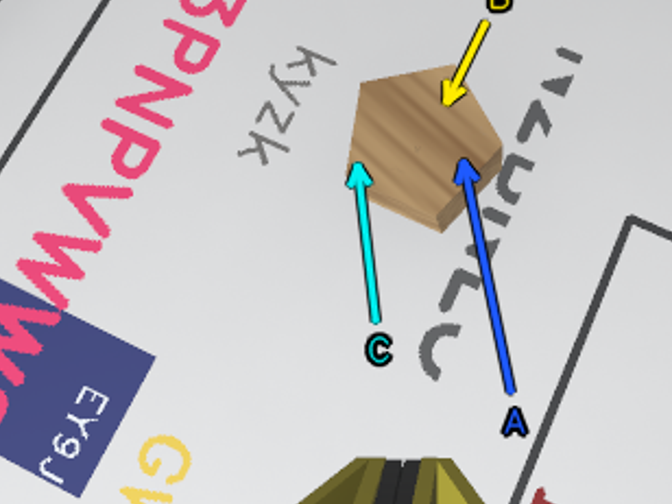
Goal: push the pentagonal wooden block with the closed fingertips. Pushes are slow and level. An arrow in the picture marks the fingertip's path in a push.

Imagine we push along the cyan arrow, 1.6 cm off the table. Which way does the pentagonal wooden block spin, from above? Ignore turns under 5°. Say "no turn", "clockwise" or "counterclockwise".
clockwise
